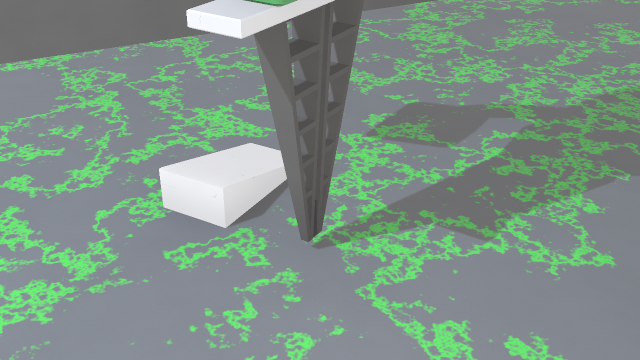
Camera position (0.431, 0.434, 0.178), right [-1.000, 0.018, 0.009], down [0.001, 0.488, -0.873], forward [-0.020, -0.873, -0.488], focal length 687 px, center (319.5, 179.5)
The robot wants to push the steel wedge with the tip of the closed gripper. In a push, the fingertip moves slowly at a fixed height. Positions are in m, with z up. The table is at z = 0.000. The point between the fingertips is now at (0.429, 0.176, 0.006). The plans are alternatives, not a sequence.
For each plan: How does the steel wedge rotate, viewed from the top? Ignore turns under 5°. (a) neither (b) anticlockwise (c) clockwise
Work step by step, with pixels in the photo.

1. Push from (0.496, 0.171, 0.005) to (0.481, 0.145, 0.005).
Center of mass: (227, 179)
Path: (163, 229) to (203, 200)
The line of the push goes through the center of mass.
That leaves almost no lever to turn it.
Answer: a

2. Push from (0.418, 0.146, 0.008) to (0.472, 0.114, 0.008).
Center of mass: (227, 179)
Path: (332, 195) to (228, 165)
Looking along the push, its line passes 0.011 m right of the center of mass.
Pushing on the right turns it counterclockwise.
Answer: b

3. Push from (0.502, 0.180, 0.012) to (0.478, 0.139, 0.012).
Center of mass: (227, 179)
Path: (143, 227) to (209, 181)
Looking along the push, its line passes 0.001 m left of the center of mass.
That leaves almost no lever to turn it.
Answer: a

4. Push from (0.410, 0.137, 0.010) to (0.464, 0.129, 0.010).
Center of mass: (227, 179)
Path: (348, 183) to (241, 176)
Looking along the push, its line passes 0.001 m left of the center of mass.
That leaves almost no lever to turn it.
Answer: a

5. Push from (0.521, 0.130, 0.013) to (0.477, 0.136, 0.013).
Center of mass: (227, 179)
Path: (126, 172) to (214, 178)
Looking along the push, its line passes 0.009 m right of the center of mass.
Pushing on the right turns it counterclockwise.
Answer: b

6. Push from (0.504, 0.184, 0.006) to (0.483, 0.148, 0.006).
Center of mass: (227, 179)
Path: (139, 245) to (198, 203)
The line of the push goes through the center of mass.
That leaves almost no lever to turn it.
Answer: a
